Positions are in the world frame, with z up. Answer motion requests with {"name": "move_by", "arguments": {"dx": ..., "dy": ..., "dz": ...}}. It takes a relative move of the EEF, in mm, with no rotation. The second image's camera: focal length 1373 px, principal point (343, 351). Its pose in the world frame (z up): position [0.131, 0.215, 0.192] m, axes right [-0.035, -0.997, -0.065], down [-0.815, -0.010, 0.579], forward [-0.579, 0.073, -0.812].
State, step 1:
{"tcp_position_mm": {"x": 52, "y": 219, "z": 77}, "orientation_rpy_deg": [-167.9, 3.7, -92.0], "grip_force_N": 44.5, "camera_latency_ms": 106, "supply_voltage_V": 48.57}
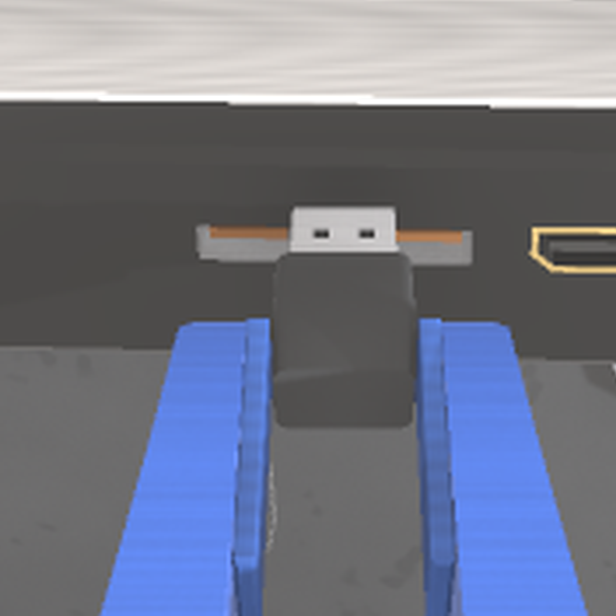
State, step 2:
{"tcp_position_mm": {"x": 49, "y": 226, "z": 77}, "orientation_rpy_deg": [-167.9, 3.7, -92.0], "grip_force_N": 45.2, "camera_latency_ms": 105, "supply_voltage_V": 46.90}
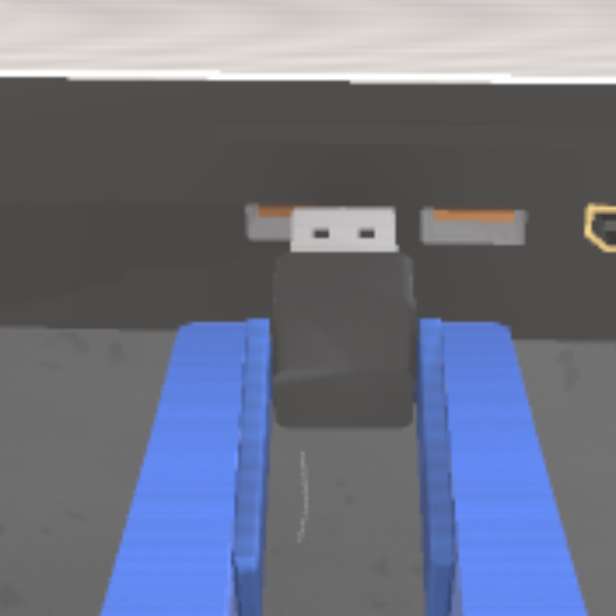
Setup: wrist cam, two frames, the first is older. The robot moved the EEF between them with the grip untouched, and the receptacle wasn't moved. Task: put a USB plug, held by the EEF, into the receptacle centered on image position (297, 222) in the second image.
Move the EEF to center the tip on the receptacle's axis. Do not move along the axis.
{"name": "move_by", "arguments": {"dx": 0, "dy": 6, "dz": 0}}

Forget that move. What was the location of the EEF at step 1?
{"x": 52, "y": 219, "z": 77}
